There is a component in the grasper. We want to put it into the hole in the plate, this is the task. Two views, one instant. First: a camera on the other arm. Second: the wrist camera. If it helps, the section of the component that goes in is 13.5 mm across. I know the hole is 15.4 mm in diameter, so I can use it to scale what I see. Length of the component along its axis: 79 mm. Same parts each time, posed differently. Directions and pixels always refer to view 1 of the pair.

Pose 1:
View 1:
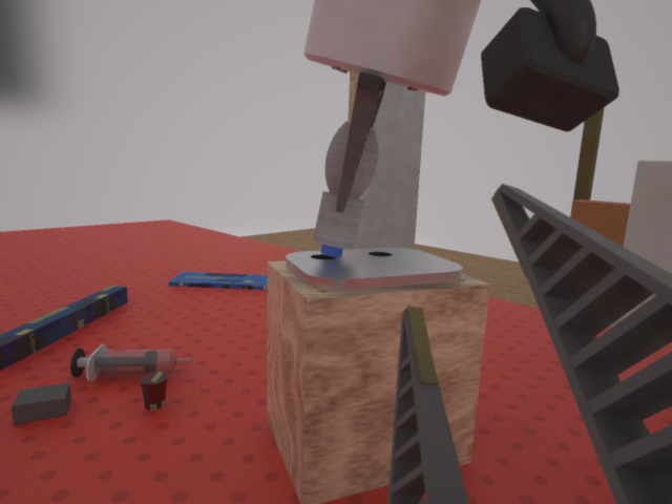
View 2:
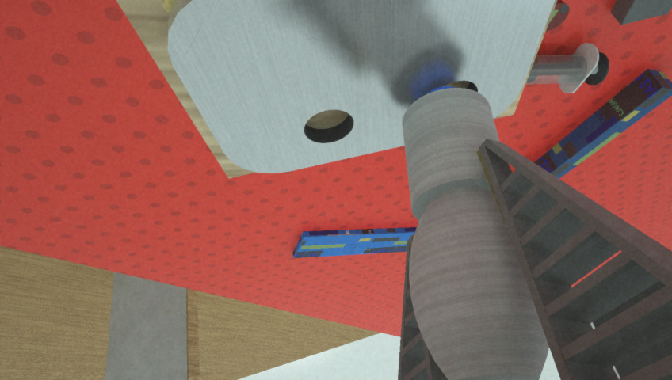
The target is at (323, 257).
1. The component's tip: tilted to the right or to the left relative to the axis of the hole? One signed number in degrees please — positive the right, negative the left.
-11
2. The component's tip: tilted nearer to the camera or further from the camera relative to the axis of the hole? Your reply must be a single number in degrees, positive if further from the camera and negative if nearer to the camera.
-2
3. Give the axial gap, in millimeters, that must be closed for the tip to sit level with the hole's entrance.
1.8 mm

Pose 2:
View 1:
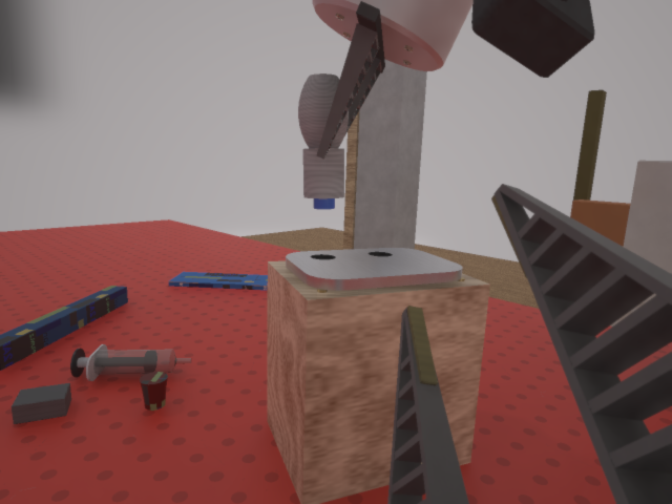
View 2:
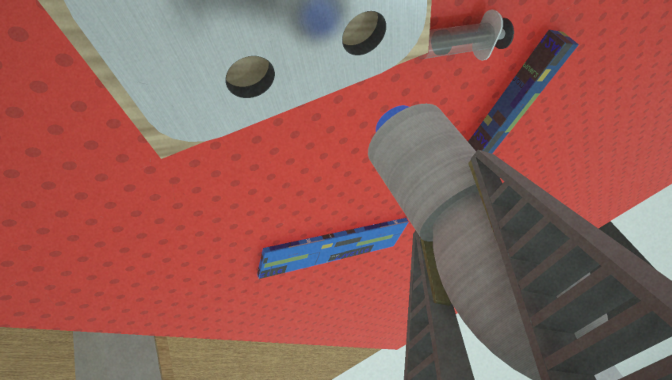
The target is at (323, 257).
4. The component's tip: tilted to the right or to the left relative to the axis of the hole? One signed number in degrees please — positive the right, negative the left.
2
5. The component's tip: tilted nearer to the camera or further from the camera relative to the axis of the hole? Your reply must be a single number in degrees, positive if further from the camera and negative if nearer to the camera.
0
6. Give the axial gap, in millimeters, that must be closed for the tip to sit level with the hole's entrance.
28.7 mm

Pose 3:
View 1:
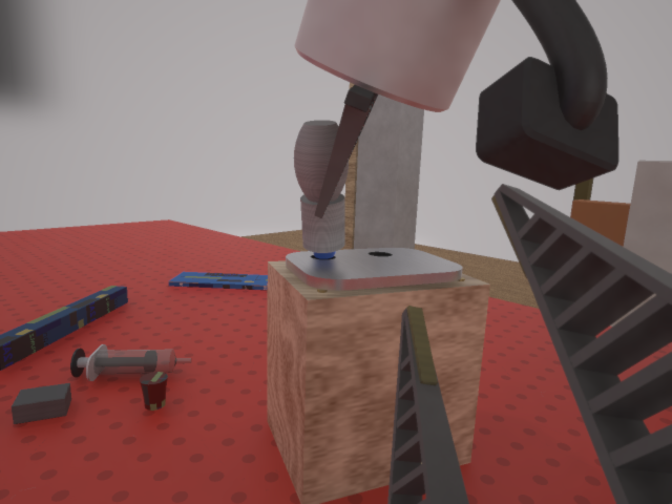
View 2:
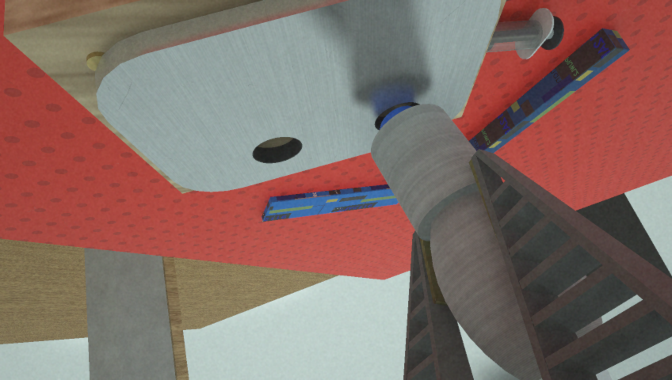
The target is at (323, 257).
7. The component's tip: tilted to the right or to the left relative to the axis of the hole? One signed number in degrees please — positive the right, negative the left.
3
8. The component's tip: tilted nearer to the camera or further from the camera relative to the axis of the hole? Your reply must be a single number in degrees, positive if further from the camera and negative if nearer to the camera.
14
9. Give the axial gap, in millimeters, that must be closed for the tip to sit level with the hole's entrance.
1.8 mm

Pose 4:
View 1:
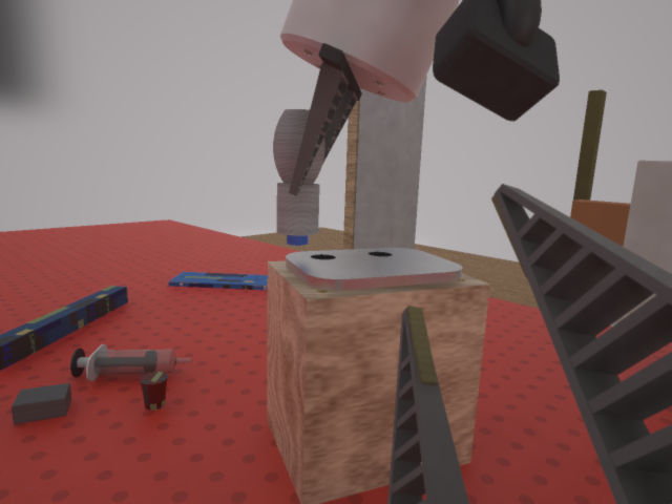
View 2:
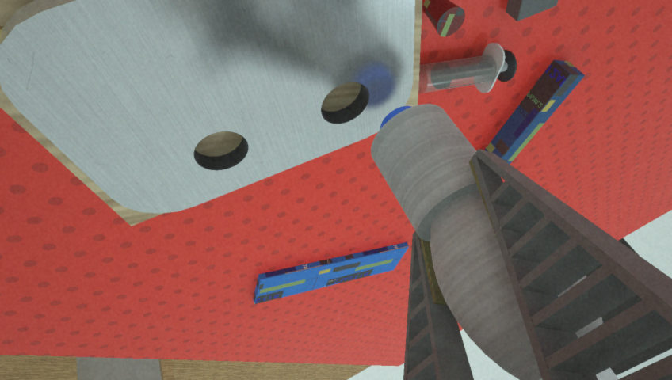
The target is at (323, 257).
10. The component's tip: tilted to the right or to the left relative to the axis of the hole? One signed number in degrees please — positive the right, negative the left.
0
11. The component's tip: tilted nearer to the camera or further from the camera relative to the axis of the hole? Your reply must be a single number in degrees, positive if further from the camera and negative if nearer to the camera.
0
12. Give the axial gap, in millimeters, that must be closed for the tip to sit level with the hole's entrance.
7.4 mm

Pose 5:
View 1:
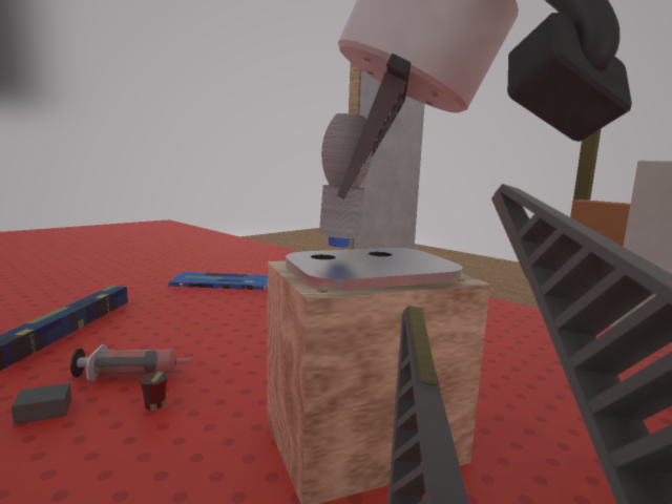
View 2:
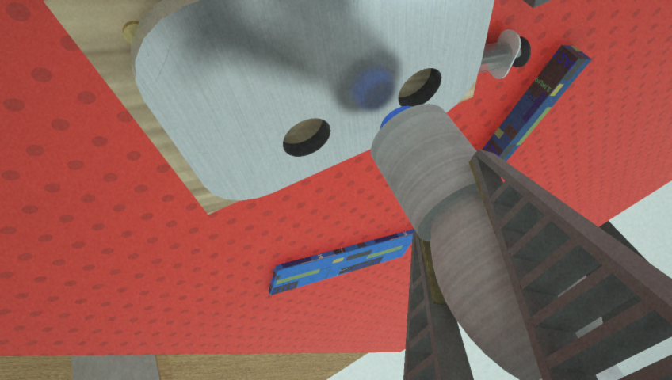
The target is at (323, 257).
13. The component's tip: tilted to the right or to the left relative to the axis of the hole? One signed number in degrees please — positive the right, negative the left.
-3
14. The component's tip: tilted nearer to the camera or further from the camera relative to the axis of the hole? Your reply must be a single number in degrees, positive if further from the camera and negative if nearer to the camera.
0
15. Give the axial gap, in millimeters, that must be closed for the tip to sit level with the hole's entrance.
6.3 mm

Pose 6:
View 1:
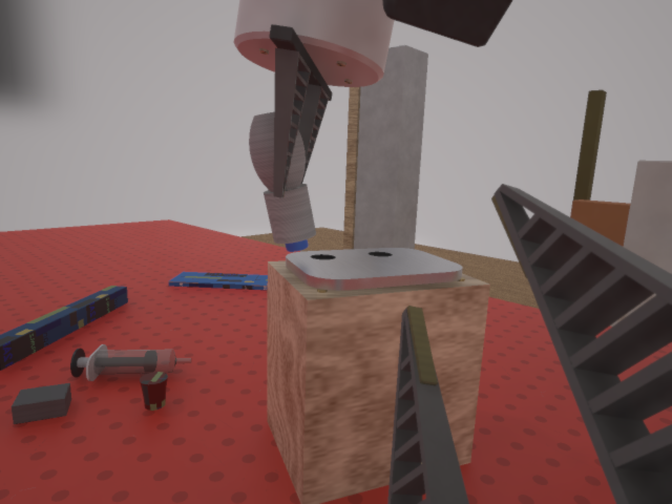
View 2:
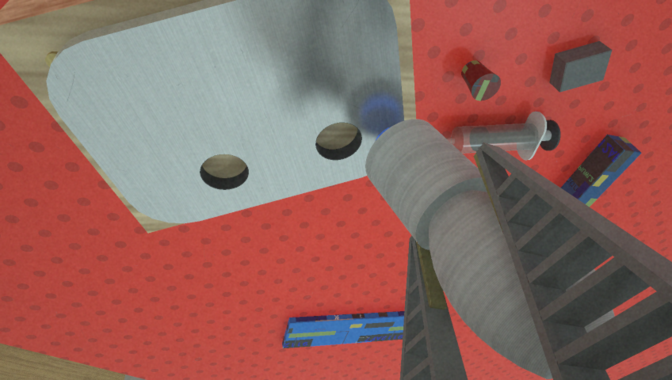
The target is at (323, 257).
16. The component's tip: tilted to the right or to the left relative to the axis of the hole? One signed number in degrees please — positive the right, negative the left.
12
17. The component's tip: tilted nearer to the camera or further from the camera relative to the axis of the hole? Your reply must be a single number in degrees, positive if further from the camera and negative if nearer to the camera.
4
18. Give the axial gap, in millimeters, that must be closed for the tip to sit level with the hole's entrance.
5.9 mm
